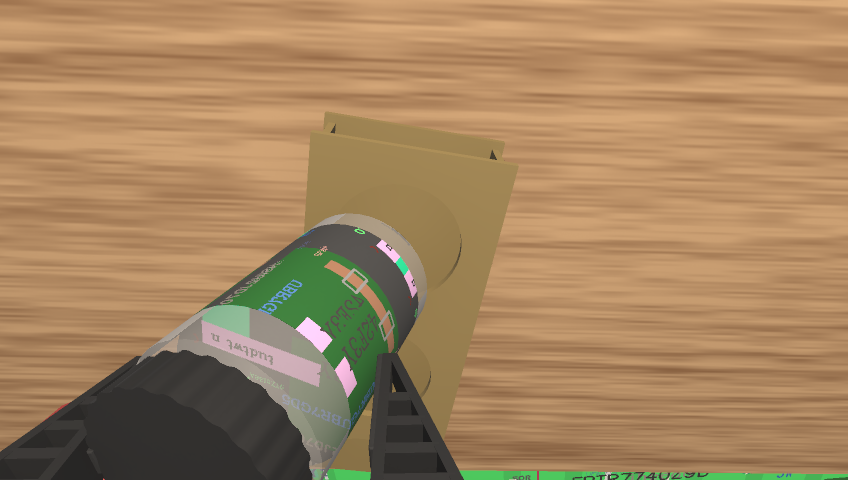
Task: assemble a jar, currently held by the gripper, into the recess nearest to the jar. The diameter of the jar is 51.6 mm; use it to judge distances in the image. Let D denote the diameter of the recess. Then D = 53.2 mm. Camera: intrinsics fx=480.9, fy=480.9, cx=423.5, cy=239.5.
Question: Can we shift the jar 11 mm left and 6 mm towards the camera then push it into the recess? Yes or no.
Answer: No. That move goes the wrong way. Tilt the jar's rear end 19 deg right, pivoting on its leading end. Move the jar 11 mm right and 6 mm towards the camera. Then guide it straight in.
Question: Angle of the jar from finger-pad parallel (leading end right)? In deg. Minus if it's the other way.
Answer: 19
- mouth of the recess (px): [395, 246]
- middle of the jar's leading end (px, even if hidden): [363, 275]
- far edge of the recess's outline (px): [388, 300]
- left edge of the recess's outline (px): [329, 237]
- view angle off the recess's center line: 28 deg
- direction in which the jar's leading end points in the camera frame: [0.30, -0.39, 0.87]
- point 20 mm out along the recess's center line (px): [393, 271]
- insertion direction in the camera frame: [-0.02, -0.46, 0.89]
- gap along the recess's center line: 16 mm
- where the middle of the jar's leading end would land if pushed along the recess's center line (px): [367, 255]
